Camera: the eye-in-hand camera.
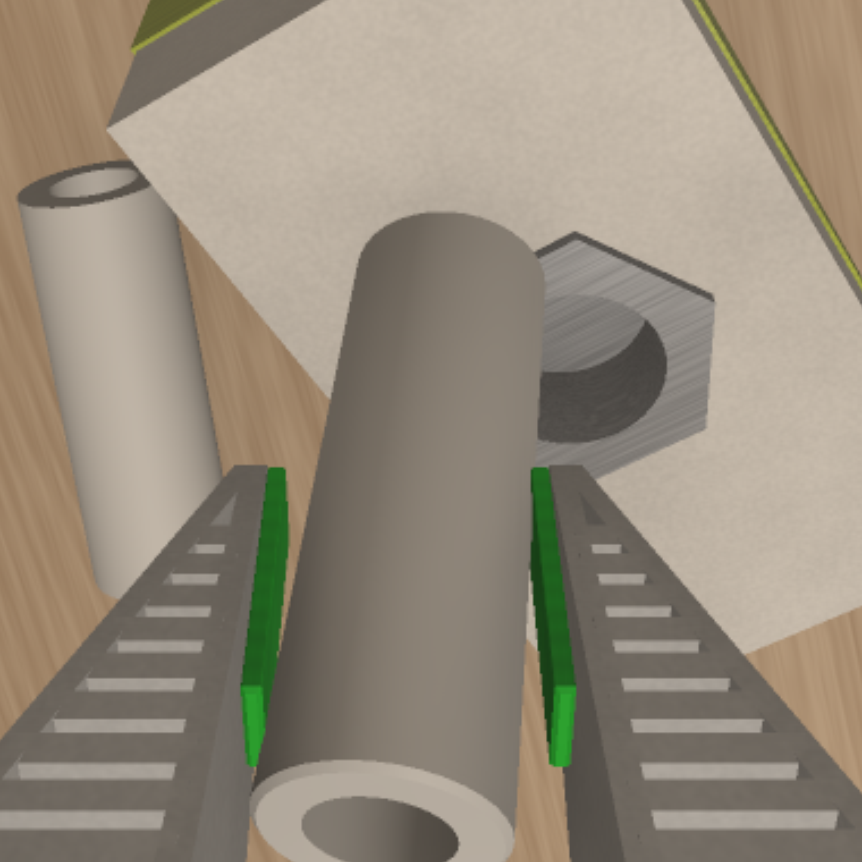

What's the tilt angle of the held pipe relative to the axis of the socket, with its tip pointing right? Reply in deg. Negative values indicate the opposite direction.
+8
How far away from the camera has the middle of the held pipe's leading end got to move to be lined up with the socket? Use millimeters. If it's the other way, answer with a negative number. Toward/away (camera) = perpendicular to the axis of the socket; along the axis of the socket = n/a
+16.7
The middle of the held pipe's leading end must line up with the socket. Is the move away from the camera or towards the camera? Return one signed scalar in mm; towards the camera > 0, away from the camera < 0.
-16.7
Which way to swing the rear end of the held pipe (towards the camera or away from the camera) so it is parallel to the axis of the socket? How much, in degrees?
10 deg towards
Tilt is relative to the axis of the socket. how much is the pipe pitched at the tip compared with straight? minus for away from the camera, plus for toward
+10°
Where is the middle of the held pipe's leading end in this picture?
[450, 280]
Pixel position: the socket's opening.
[573, 371]
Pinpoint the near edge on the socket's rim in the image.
[567, 295]
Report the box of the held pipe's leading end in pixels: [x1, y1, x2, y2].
[357, 211, 544, 344]
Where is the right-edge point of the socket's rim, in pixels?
[667, 362]
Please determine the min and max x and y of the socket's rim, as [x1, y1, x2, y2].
[481, 295, 666, 443]
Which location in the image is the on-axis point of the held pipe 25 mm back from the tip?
[425, 477]
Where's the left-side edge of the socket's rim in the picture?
[481, 380]
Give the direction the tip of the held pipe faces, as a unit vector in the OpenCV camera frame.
[0.12, -0.62, 0.78]
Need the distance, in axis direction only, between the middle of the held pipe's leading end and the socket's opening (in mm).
3.8
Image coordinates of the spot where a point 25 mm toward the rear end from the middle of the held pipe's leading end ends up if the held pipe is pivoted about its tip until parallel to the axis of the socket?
[457, 441]
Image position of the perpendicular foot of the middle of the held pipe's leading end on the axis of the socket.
[577, 393]
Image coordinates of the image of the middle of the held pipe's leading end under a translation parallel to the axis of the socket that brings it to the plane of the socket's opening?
[449, 260]
